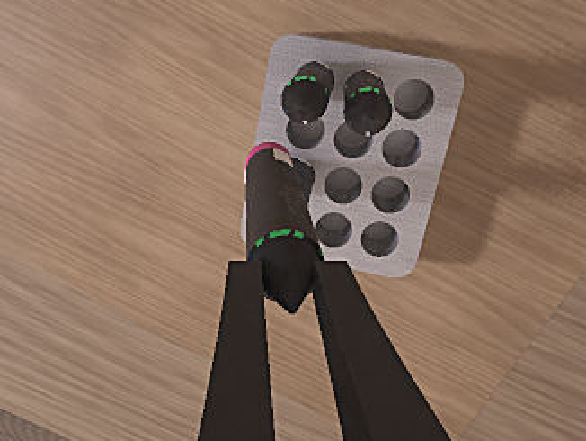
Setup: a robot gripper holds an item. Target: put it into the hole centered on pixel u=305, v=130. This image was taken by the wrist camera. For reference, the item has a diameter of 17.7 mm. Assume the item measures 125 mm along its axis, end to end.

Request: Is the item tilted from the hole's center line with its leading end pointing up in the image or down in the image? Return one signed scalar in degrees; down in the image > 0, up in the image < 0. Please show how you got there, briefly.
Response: Leading end at [269, 164]
50 mm back along its center line: [275, 201]
If it were straight, that would be at [249, 199]
The difference has a component of 1.8 px down in the image
At about 3.2 px/mm, that's 1.8 / 3.2 = 0.6 mm
Its back end leans asin(0.6 / 50) = 1° that way, so its leading end points up in the image
Final answer: -1
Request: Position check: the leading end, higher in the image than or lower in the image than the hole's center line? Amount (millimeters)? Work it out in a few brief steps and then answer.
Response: Leading end at [269, 164], hole at [305, 130]
Gap along the axis ≈ 81.2 mm
Pushed straight in, it lands at [288, 129]
Its miss has a component of 0.3 px up in the image
Scale that way ≈ 2.04 px/mm
Offset = 0.3 / 2.04 = 0.1 mm
Final answer: higher, 0.1 mm
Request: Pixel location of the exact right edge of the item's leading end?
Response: [290, 164]
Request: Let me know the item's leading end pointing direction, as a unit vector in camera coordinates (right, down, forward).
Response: [0.00, -0.32, 0.95]
